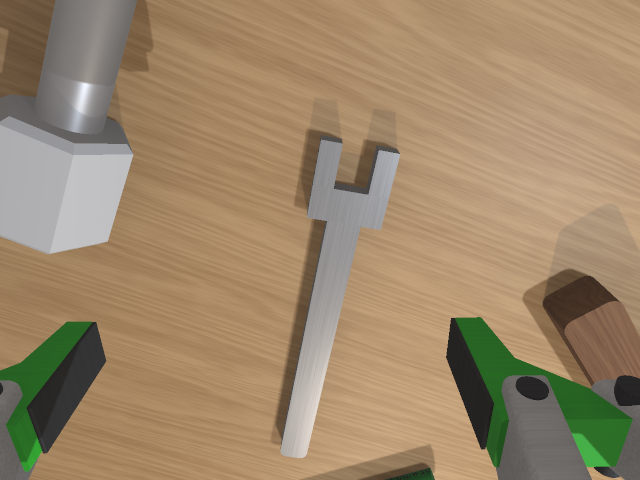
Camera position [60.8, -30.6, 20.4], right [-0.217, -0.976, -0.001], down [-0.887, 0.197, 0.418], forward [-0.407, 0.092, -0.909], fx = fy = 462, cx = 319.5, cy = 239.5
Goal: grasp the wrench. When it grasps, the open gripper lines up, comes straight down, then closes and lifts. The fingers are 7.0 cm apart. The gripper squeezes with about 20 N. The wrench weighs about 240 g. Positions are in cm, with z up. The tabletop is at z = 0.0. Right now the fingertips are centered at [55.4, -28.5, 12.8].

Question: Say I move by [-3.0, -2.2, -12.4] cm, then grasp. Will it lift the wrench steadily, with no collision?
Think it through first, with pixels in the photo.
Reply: Open fingertips: [285, 220] and [435, 218]
Their height above the table: 0.4 cm
Way in: clear.
The fingers overlap it by 0.6 cm from their tips.
Width at the pads: 3.5 cm
Once gripped, the pads press on it about 5° from head-on.
Weight: about 240 g
Center of mass: [324, 308], 5.0 cm horizontally from the middle of where it's gripped
The pads can hold that.
Answer: Yes
